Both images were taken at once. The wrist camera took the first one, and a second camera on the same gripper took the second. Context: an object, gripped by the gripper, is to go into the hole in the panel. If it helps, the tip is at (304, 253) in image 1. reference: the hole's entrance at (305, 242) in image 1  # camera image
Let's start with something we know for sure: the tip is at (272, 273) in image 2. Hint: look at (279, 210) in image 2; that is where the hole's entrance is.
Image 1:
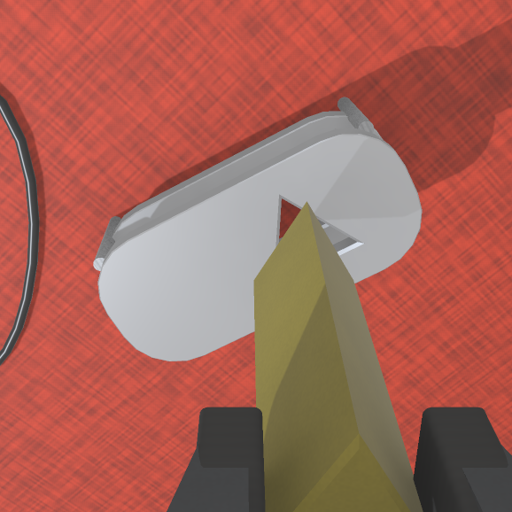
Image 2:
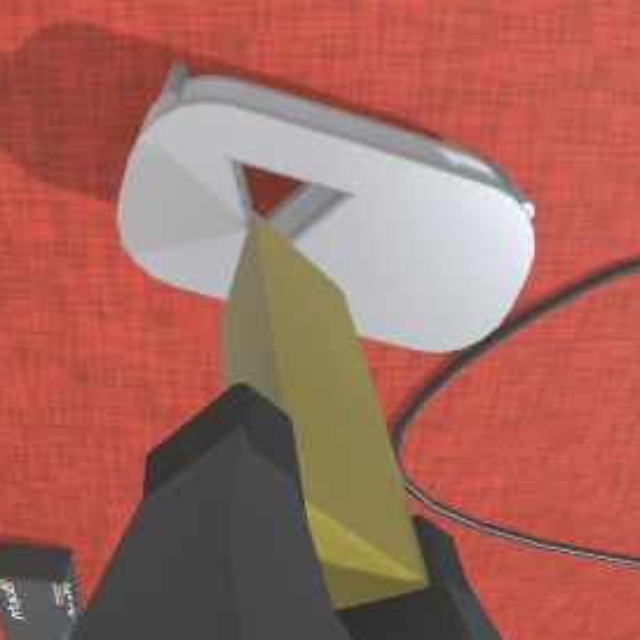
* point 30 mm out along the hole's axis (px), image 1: (320, 290)
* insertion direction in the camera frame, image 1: [-0.05, -0.36, 0.93]
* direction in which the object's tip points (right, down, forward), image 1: [0.00, -0.39, 0.92]
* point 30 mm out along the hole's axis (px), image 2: (284, 266)
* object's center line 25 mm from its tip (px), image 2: (282, 334)
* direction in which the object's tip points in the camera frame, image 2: [0.00, -0.39, 0.92]
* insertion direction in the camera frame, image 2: [0.06, -0.37, 0.93]
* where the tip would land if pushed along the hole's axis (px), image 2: (269, 236)
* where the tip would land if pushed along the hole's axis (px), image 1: (295, 224)

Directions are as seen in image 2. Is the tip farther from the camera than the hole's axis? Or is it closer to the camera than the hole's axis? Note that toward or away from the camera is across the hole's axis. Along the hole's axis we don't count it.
farther

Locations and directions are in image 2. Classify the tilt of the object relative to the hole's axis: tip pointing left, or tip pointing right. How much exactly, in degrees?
3 deg left

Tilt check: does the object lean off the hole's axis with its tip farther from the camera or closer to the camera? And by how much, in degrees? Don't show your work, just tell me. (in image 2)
1 deg closer

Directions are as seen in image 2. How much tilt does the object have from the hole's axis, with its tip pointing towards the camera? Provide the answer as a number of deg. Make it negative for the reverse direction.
+1

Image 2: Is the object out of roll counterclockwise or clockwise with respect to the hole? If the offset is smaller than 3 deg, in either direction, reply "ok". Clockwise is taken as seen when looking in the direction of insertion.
clockwise

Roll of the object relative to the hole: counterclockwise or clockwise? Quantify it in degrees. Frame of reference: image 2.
28 deg clockwise
